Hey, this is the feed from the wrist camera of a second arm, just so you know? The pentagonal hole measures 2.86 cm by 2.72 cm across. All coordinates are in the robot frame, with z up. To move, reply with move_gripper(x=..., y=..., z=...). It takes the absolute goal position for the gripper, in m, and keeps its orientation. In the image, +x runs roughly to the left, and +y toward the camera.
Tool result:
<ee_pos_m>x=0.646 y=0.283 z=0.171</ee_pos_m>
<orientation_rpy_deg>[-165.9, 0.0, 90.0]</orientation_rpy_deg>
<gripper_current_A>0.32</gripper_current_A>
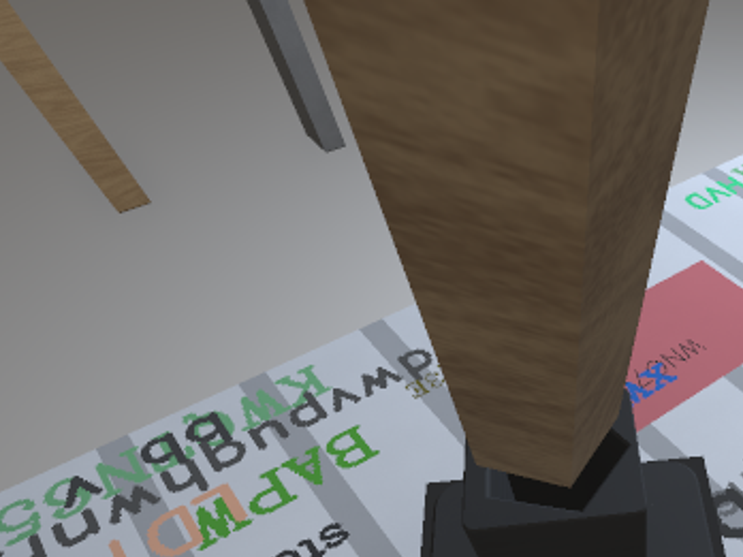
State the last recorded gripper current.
0.32 A
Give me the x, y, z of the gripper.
x=0.646 y=0.283 z=0.171
